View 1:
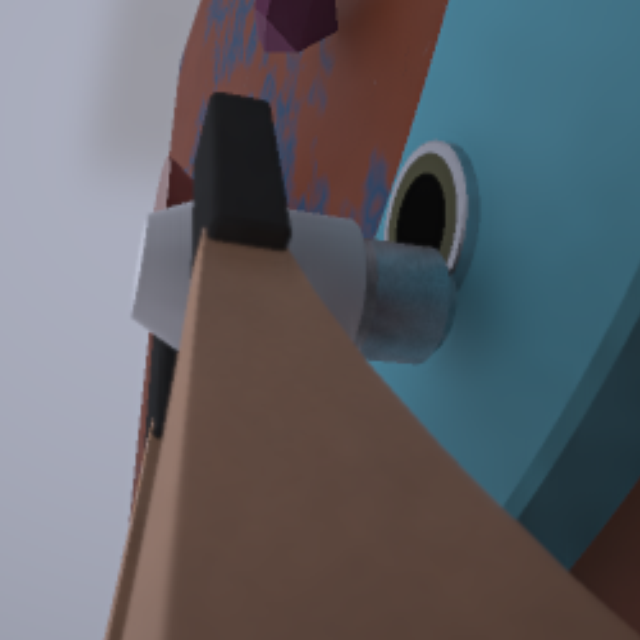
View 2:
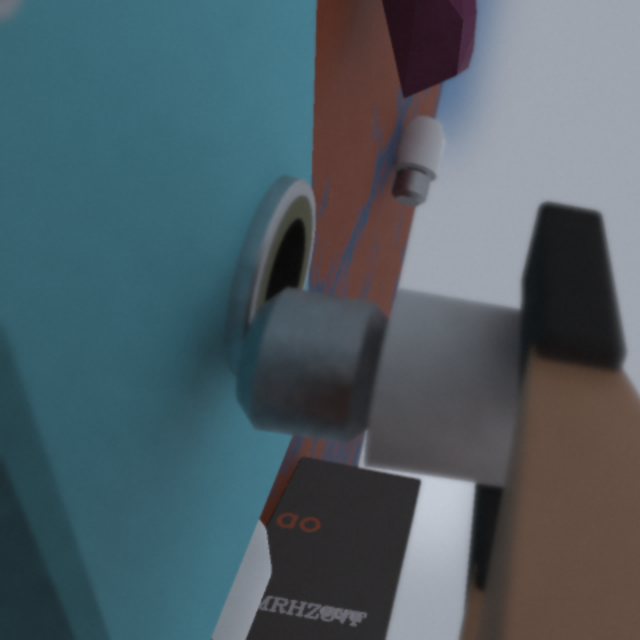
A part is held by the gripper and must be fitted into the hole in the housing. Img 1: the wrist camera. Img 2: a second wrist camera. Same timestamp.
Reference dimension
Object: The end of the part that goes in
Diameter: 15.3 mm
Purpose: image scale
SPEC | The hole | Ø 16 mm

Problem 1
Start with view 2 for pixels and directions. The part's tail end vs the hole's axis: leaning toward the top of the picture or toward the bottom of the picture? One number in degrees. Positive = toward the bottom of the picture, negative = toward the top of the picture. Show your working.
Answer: Tip at [253, 353]
20 mm back along its center line: [438, 383]
If it were straight, that would be at [436, 390]
The difference has a component of 6.7 px toward the top of the picture
At about 9.34 px/mm, that's 6.7 / 9.34 = 0.7 mm
Its tail end leans asin(0.7 / 20) = 2° that way, so its tip points toward the bottom of the picture
So: -2

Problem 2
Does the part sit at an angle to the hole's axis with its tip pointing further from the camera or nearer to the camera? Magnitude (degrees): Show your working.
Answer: If it were straight, the part would be seen about 76° from end-on
It's seen about 77° from end-on
Its tail end leans 77 - 76 = 1° further from the camera, so its tip points nearer to the camera
So: Nearer, 1 deg

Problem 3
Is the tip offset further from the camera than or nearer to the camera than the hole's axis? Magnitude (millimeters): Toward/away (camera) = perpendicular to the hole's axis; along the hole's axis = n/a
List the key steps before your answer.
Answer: View 2: tip at [253, 353], hole at [285, 279]
View 1: tip at [437, 307], hole at [419, 226]
Let g be the gap along the axis, d the offset away from view 2's camera, and s the offset downward in view 2
s ≈ 9.1 mm
In view 2 it looks -1.4 mm out along the axis: 0.97 g + 0.23 d - 0.01 s = -1.4
In view 1 it looks 10.2 mm across the axis (down is positive): -0.95 d - 0.3 s = 10.2
Solving: g = 1.9 mm, d = -13.6 mm
So: Nearer, 13.6 mm

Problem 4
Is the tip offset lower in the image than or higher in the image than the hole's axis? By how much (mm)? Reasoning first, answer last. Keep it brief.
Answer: Tip at [253, 353], hole at [285, 279]
Gap along the axis ≈ 1.9 mm
Pushed straight in, it lands at [235, 350]
Its miss has a component of 79.1 px toward the bottom of the picture
Scale that way ≈ 8.67 px/mm
Offset = 79.1 / 8.67 = 9.1 mm
So: Lower, 9.1 mm
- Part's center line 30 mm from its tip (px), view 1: [210, 277]
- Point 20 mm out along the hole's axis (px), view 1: [291, 207]
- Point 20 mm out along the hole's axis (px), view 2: [440, 311]
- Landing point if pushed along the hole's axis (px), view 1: [449, 308]
